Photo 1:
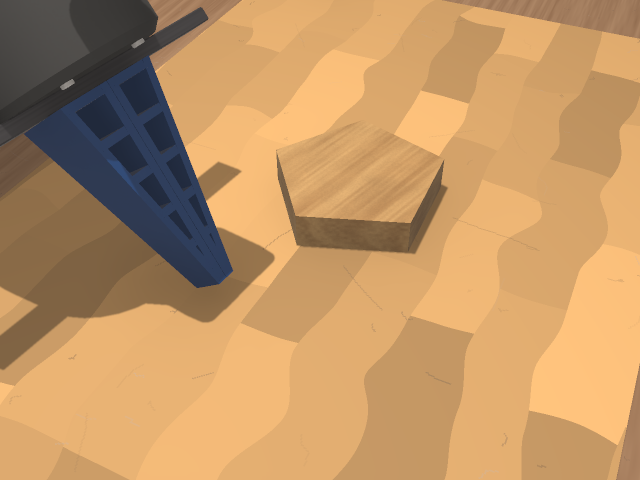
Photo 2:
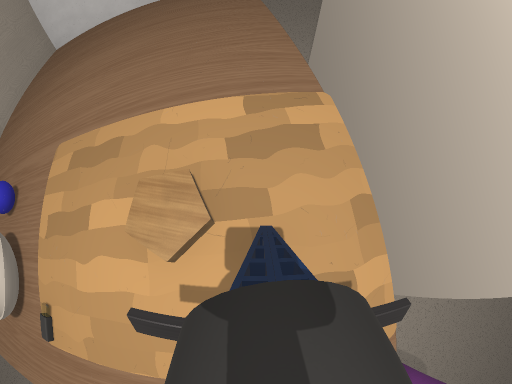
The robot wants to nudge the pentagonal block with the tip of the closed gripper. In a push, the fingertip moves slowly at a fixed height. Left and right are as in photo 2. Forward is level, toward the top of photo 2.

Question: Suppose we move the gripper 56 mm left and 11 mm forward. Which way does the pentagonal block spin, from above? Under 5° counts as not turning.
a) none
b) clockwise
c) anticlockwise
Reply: a

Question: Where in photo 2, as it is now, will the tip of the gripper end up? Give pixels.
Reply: [197, 219]

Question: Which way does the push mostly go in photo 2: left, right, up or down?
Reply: left

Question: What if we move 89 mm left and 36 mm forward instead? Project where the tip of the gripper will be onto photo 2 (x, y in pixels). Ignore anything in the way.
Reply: [165, 191]

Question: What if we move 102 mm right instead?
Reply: [376, 229]

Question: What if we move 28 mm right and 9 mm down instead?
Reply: [298, 235]

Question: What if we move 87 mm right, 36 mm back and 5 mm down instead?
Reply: [364, 271]

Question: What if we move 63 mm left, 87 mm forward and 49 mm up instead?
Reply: [186, 108]
